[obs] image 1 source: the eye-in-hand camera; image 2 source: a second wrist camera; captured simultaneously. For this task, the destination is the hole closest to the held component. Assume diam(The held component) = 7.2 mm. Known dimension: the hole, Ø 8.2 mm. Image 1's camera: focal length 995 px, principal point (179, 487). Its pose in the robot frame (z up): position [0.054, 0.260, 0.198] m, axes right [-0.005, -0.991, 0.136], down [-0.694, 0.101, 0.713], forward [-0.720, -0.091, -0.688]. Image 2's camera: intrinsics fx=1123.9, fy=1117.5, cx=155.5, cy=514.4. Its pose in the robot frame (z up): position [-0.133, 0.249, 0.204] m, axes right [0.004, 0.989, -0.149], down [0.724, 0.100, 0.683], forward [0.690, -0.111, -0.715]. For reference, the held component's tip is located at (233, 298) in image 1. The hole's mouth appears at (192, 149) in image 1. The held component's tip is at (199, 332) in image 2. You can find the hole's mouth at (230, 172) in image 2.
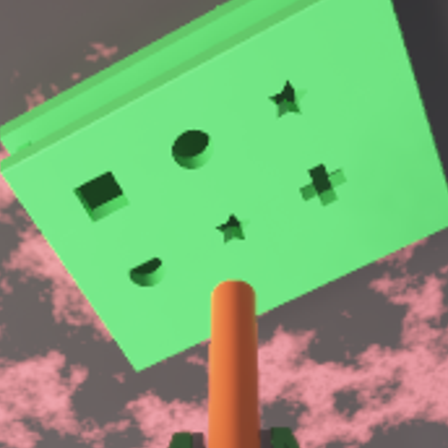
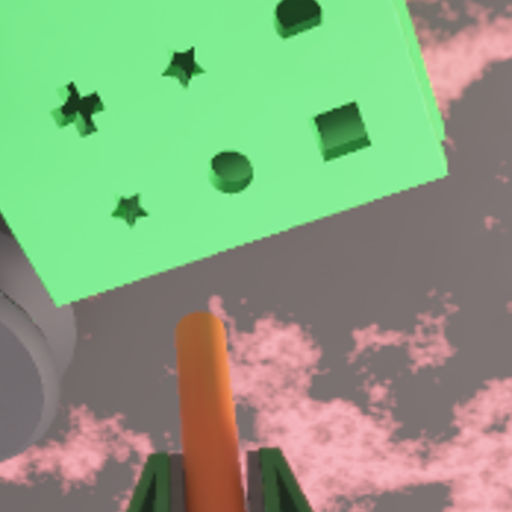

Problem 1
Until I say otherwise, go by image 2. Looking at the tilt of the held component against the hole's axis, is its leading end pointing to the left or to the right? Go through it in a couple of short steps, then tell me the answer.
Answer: Leading end at (199, 332)
30 mm back along its center line: (212, 466)
If it were straight, that would be at (170, 467)
The difference has a component of 40.0 px to the right
At about 7.98 px/mm, that's 40.0 / 7.98 = 5.0 mm
Its back end leans asin(5.0 / 30) = 10° that way, so its leading end points to the left
Answer: Left
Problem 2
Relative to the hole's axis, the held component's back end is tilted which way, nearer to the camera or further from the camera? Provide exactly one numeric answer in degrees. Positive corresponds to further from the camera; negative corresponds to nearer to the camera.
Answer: -2
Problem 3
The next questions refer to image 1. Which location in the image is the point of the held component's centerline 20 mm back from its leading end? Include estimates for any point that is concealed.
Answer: (234, 380)
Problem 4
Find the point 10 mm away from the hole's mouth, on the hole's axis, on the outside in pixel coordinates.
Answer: (200, 175)
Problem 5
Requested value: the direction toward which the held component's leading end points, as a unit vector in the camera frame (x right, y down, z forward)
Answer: [0.04, -0.73, 0.68]
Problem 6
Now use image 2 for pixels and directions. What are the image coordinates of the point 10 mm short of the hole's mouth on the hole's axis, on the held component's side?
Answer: (224, 199)
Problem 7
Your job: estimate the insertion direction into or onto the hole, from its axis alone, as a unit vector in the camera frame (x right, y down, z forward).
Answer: [0.15, -0.68, 0.72]
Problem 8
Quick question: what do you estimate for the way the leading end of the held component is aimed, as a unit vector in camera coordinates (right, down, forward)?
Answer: [-0.02, -0.68, 0.73]
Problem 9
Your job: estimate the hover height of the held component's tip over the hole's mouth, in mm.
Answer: 49.7 mm
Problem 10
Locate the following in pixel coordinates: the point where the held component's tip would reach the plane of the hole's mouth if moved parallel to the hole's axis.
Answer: (234, 173)
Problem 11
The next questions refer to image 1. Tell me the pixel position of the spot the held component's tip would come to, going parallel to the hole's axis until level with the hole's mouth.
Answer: (189, 148)
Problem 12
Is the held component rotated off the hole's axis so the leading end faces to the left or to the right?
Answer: Right
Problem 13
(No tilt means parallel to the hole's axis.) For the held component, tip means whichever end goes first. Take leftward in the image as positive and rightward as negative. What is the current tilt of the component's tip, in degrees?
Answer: -10°
